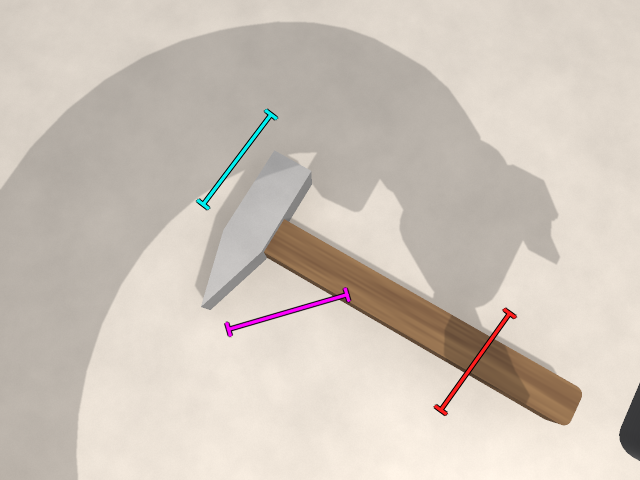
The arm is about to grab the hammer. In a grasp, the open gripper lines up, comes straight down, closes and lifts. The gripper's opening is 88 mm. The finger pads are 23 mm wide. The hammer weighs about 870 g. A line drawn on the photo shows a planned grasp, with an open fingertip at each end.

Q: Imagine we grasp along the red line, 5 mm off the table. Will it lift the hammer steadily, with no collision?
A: No.
